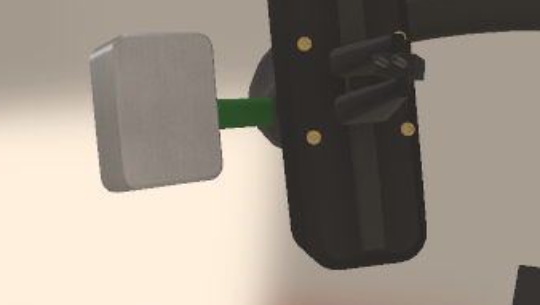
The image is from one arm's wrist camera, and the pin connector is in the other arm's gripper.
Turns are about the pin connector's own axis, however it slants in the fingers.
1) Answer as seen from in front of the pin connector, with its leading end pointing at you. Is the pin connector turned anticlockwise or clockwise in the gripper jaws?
Clockwise

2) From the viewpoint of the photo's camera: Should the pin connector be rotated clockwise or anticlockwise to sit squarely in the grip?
Anticlockwise

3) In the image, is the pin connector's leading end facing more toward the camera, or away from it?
Toward
